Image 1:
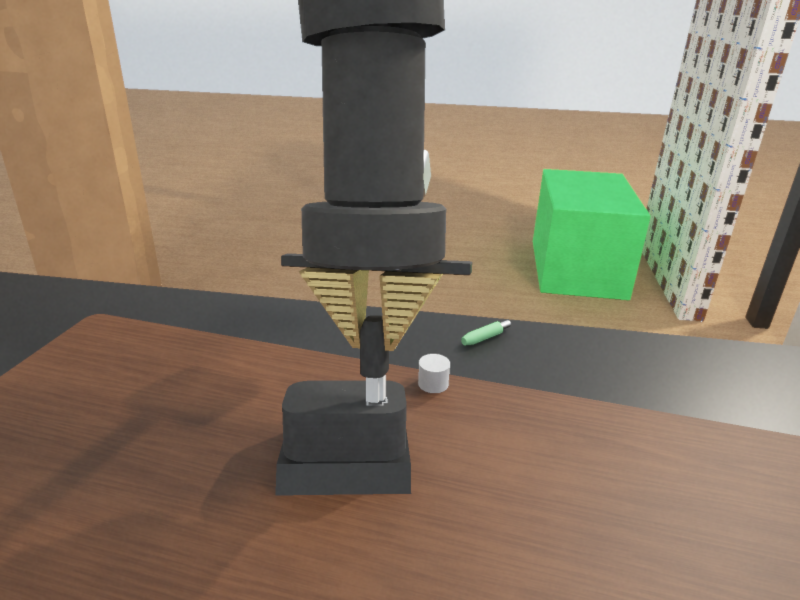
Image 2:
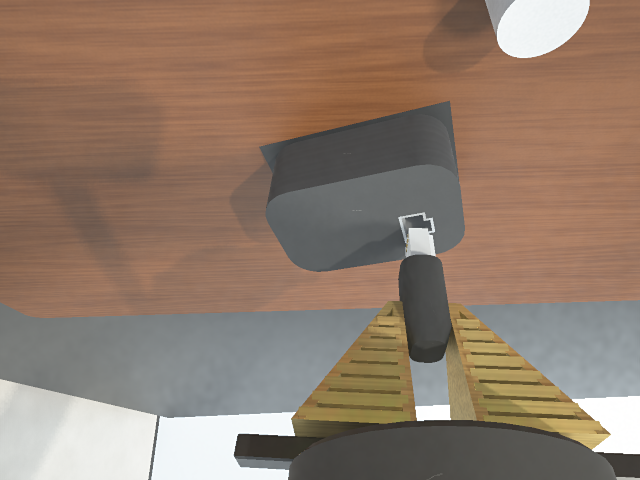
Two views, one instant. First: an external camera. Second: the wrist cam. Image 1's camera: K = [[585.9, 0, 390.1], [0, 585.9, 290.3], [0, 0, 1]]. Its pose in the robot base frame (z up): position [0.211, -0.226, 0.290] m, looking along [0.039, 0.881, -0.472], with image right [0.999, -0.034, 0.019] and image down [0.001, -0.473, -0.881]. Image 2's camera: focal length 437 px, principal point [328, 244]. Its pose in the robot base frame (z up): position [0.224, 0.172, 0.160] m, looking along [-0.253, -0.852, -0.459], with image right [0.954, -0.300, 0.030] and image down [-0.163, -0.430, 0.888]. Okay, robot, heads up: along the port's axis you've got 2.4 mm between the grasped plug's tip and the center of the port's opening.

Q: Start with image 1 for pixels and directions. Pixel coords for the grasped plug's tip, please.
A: [374, 398]
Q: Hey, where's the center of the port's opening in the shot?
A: [374, 399]
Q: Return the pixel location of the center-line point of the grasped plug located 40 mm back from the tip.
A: [374, 328]
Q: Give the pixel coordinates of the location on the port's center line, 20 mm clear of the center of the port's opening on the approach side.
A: [375, 366]
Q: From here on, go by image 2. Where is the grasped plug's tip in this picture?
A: [416, 238]
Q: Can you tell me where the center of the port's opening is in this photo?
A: [414, 228]
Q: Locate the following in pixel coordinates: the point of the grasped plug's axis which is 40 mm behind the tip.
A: [426, 336]
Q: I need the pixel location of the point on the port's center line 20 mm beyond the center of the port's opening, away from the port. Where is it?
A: [419, 272]
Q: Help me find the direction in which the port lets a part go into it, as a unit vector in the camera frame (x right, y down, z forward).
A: [0.04, -0.76, 0.65]
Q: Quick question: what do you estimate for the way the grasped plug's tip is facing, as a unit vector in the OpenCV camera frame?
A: [0.06, -0.74, 0.67]
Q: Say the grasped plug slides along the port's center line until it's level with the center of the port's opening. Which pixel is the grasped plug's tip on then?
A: [415, 234]
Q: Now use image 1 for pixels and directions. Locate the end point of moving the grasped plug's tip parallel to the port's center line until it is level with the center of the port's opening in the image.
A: [374, 402]
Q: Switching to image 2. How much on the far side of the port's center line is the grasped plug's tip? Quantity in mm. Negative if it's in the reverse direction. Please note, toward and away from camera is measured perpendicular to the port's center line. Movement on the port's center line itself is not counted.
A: 3
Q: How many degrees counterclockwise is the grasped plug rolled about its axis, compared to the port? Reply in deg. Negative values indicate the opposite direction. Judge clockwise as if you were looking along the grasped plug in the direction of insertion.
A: -16
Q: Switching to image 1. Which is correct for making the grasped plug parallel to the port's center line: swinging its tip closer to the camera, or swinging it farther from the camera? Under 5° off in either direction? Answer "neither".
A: neither
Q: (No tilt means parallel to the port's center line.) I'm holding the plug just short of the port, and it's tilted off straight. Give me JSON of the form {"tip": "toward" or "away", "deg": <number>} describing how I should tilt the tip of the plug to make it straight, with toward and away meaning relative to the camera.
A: {"tip": "away", "deg": 2}
